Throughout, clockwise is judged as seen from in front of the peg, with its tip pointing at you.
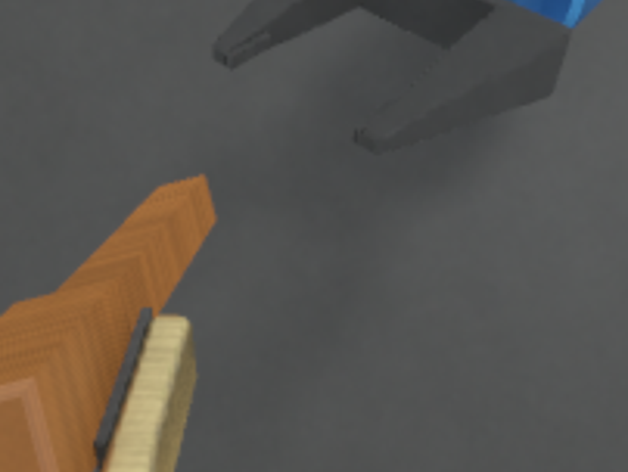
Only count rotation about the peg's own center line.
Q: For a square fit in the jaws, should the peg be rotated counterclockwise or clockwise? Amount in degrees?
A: Counterclockwise, 14°
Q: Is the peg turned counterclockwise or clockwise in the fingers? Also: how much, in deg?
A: Clockwise, 14°
